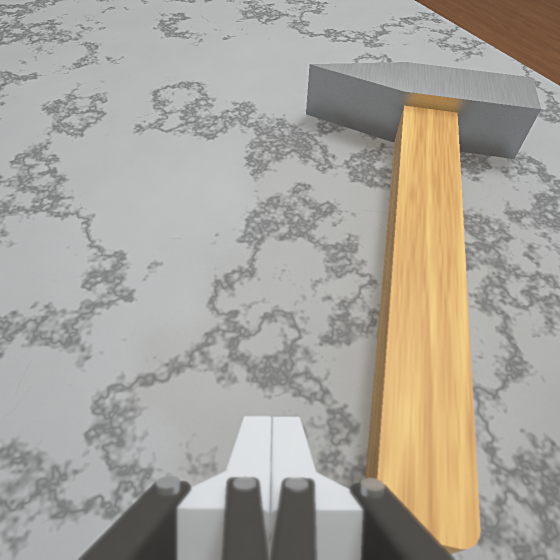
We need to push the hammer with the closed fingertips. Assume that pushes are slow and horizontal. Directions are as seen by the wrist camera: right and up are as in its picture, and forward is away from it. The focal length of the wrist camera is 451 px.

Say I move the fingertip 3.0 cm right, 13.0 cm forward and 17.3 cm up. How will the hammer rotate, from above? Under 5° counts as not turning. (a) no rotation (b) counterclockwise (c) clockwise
c
